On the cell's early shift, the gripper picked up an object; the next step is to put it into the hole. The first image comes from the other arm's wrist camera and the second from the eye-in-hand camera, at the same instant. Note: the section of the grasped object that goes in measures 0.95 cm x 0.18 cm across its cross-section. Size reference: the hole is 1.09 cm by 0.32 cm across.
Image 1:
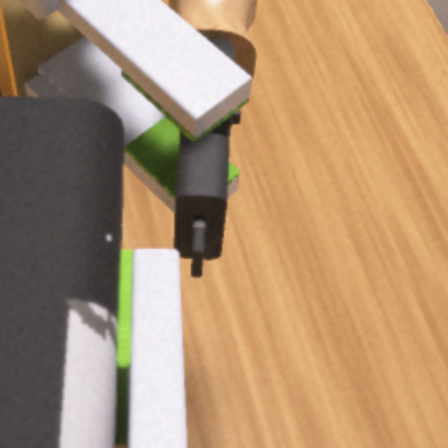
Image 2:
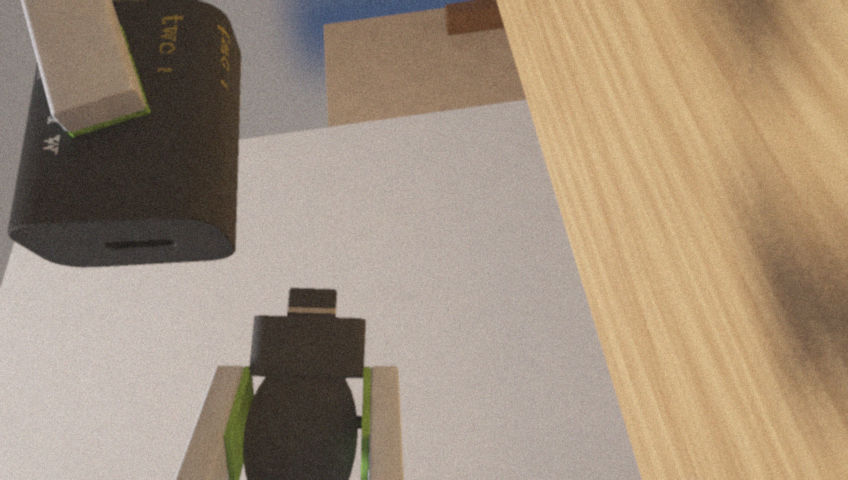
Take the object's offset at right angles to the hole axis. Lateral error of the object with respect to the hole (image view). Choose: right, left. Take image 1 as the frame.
Right

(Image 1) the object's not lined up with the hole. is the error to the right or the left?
to the right

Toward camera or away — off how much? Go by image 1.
25.5 mm away from the camera.

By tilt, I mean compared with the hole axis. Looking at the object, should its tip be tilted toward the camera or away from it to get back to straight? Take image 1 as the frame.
toward

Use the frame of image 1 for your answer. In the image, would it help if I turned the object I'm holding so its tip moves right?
Yes

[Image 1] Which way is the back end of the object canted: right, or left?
It's canted right.
